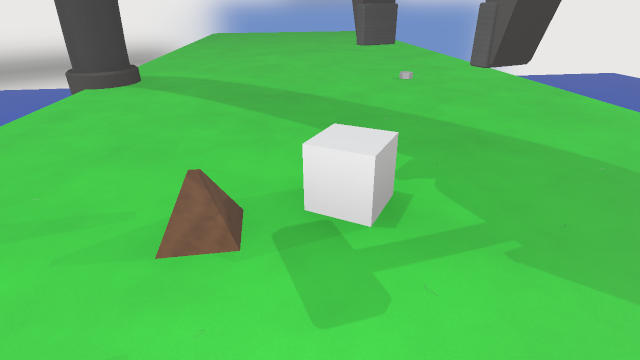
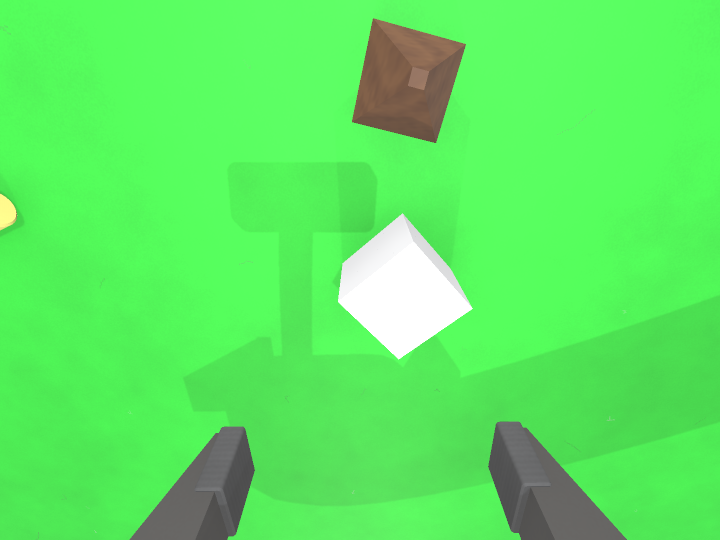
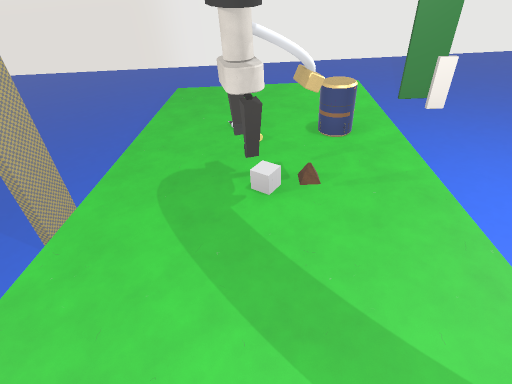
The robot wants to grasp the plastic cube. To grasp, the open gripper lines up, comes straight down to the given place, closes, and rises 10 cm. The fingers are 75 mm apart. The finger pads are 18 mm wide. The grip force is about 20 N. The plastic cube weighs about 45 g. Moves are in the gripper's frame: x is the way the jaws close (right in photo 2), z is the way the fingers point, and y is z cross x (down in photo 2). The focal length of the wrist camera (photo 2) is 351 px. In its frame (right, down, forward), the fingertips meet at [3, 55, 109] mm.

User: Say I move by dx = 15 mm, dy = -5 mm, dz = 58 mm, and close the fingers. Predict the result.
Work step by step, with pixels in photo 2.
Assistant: Open fingertips: [317, 328] and [483, 325]
Their height above the table: 20 mm
Way in: clear.
The fingers overlap it by 17 mm from their tips.
They meet a corner or a slope.
That's too steep for friction to hold.
Answer: It slips out as the fingers close.
